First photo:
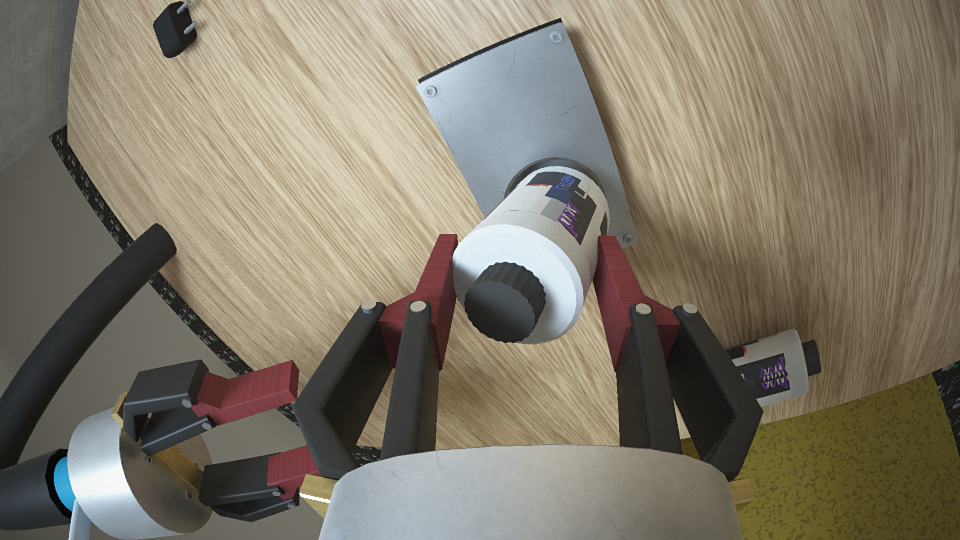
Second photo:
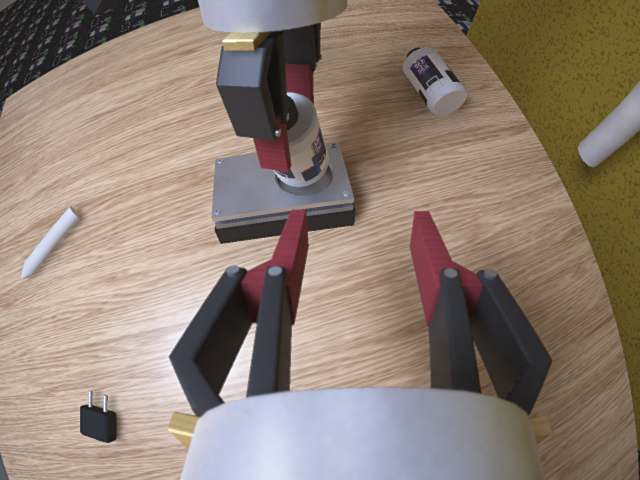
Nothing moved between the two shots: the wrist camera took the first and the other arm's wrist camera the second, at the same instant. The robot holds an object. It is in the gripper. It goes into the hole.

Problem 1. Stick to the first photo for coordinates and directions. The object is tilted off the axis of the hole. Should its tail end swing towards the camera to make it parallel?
No
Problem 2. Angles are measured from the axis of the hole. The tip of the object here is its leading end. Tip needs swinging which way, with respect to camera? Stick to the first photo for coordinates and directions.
Toward the camera.
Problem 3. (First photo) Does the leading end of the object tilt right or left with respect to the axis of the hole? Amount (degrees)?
18° right
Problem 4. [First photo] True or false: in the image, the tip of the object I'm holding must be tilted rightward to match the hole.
False
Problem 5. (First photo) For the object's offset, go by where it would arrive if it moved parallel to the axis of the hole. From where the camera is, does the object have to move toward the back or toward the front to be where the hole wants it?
back
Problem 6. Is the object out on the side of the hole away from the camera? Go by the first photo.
No
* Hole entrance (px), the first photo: (555, 206)
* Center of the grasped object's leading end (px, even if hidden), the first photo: (560, 213)
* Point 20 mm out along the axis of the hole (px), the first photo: (558, 225)
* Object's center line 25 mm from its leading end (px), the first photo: (547, 235)
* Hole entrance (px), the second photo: (304, 173)
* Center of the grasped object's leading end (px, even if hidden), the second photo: (301, 162)
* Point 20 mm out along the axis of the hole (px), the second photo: (302, 157)
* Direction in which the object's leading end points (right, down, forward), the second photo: [0.15, 0.23, 0.96]
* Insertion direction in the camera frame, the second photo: [0.02, 0.52, 0.85]
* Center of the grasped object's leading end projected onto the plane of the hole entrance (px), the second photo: (302, 171)
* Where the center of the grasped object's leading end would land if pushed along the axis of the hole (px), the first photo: (558, 202)
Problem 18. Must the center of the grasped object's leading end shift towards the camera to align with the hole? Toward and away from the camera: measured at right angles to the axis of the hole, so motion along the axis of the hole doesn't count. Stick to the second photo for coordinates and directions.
Yes
